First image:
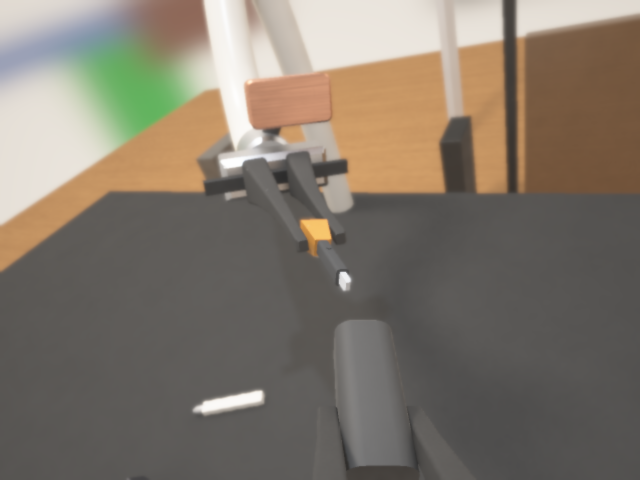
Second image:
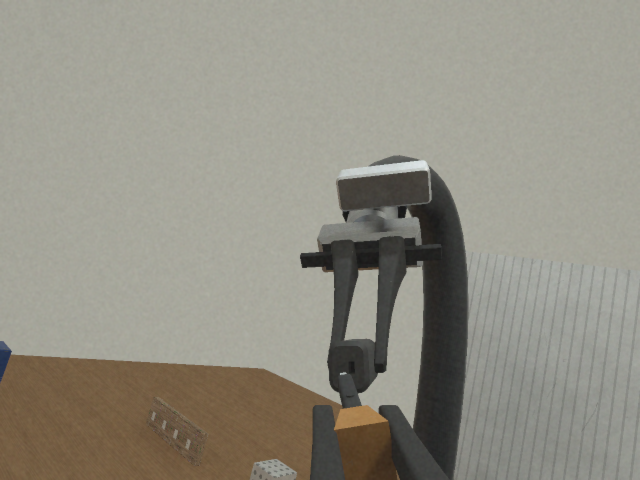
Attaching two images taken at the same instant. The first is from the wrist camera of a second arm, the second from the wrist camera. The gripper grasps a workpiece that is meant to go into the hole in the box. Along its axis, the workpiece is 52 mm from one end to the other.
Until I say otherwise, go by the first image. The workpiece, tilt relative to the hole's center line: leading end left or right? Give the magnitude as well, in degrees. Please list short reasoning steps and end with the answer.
Leading end at (347, 286)
50 mm back along its center line: (313, 234)
If it were straight, that would be at (340, 211)
The difference has a component of 29.2 px left
At about 2.14 px/mm, that's 29.2 / 2.14 = 13.6 mm
Its rear end leans asin(13.6 / 50) = 16° that way, so its leading end points right
Final answer: Right, 16°

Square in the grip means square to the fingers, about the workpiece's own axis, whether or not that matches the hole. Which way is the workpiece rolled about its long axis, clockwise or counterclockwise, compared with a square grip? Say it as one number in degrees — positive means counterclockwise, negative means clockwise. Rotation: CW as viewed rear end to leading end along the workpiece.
9

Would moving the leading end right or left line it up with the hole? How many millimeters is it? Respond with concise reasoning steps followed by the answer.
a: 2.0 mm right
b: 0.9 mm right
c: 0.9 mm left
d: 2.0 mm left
Leading end at (347, 286), hole at (356, 338)
Gap along the axis ≈ 25.1 mm
Pushed straight in, it lands at (353, 341)
Its miss has a component of 2.9 px left
Scale that way ≈ 3.2 px/mm
Offset = 2.9 / 3.2 = 0.9 mm
Final answer: b

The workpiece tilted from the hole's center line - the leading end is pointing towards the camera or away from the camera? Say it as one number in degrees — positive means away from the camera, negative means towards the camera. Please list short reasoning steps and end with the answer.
Leading end at (347, 286)
50 mm back along its center line: (313, 234)
If it were straight, that would be at (340, 211)
The difference has a component of 16.7 px away from the camera
At about 1.76 px/mm, that's 16.7 / 1.76 = 9.5 mm
Its rear end leans asin(9.5 / 50) = 11° that way, so its leading end points towards the camera
Final answer: -11

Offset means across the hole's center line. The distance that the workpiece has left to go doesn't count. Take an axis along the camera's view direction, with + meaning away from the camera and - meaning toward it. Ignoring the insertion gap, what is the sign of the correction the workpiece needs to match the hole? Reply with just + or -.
-

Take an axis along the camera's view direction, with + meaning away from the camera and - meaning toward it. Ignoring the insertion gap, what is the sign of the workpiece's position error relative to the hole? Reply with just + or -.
+
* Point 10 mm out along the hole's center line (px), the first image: (353, 314)
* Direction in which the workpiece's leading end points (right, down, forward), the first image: [0.24, 0.37, -0.90]
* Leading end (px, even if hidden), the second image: (343, 378)
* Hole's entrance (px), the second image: (351, 367)
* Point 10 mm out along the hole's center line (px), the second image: (347, 369)
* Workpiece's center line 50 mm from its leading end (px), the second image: (364, 451)
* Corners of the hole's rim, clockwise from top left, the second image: (348, 361), (354, 361), (354, 373), (348, 373)
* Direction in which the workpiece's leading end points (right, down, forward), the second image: [-0.02, 0.02, 1.00]
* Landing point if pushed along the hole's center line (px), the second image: (353, 371)

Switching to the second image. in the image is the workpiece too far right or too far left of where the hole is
too far right

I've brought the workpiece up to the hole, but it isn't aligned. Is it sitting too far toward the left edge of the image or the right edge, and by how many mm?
The right edge, 0.8 mm

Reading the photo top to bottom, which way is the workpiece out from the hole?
Toward the bottom

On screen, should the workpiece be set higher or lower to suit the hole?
higher
